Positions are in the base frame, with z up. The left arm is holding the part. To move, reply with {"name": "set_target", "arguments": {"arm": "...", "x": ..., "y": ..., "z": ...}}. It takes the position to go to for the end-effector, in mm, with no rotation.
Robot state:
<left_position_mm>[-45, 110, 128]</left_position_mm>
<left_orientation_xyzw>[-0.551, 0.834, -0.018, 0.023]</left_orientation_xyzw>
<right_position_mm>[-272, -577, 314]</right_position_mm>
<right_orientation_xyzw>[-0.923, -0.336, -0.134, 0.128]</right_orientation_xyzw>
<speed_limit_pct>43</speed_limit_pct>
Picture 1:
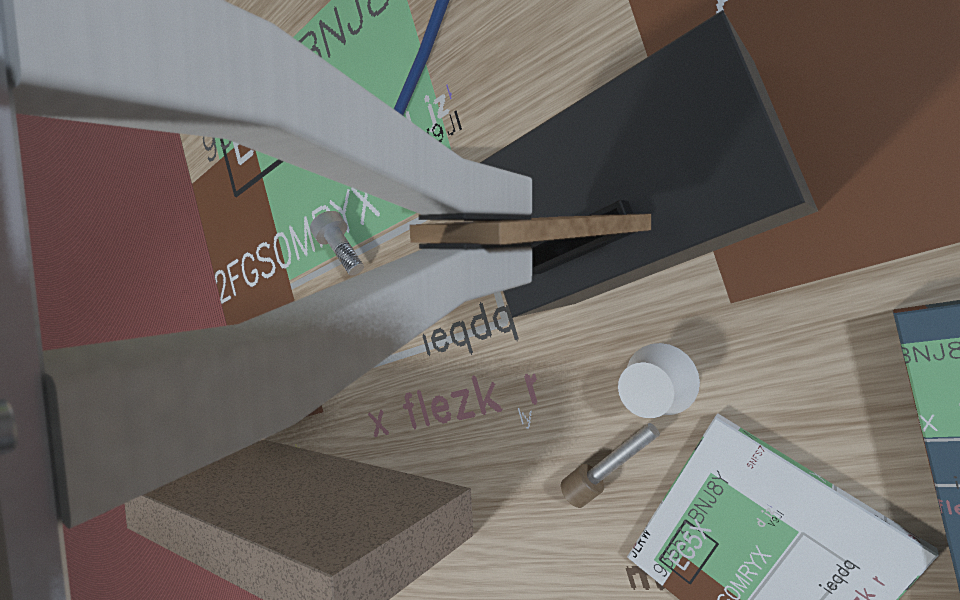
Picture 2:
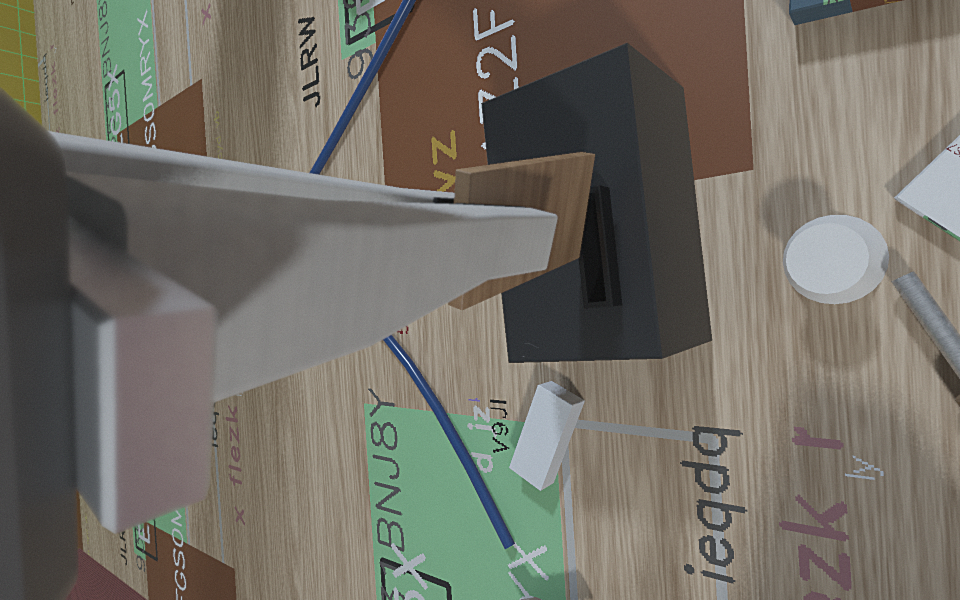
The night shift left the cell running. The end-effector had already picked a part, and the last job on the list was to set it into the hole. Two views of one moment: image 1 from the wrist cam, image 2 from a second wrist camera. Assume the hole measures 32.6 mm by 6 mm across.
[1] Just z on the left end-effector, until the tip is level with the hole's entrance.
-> {"name": "set_target", "arguments": {"arm": "left", "x": -45, "y": 110, "z": 124}}
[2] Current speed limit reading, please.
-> 43%
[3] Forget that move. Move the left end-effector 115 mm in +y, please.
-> {"name": "set_target", "arguments": {"arm": "left", "x": -45, "y": 225, "z": 128}}
